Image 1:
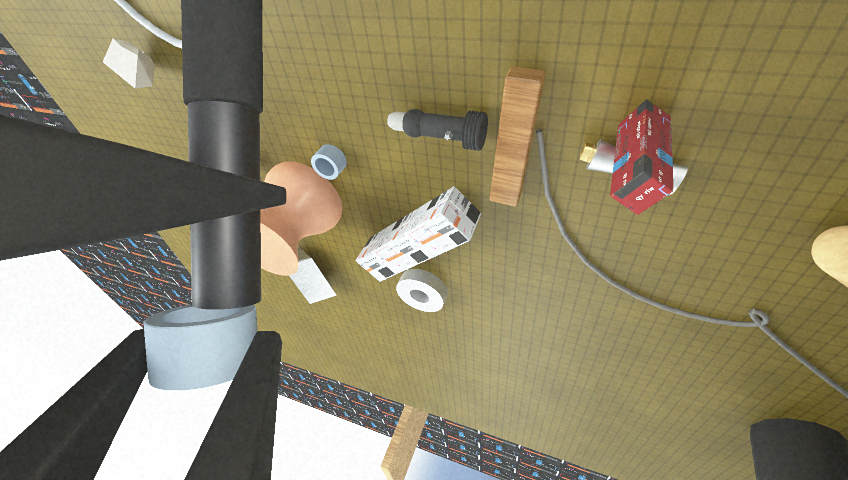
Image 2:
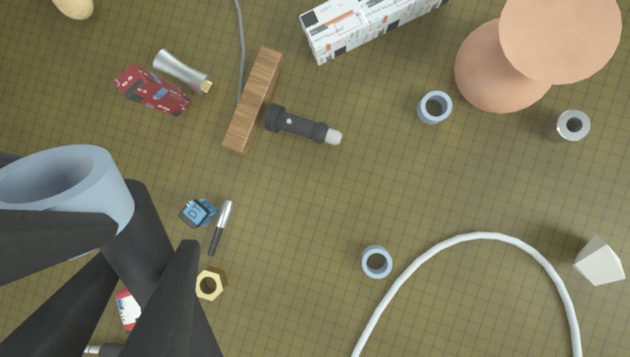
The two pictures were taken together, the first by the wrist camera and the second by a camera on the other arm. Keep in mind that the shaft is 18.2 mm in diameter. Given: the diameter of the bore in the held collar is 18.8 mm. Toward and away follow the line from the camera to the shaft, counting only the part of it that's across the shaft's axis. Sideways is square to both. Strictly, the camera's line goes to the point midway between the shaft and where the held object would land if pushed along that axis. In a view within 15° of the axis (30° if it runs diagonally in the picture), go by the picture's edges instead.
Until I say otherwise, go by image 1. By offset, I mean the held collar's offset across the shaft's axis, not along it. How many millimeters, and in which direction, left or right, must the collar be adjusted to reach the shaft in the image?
6 mm, right
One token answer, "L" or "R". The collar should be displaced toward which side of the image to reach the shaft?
R
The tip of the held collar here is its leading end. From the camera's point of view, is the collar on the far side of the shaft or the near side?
The near side
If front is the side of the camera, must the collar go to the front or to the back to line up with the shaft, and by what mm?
To the back, 8 mm.
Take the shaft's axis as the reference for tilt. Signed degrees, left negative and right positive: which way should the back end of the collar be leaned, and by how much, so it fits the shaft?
-3°
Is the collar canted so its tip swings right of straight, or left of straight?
Left
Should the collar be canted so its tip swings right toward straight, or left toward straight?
Right
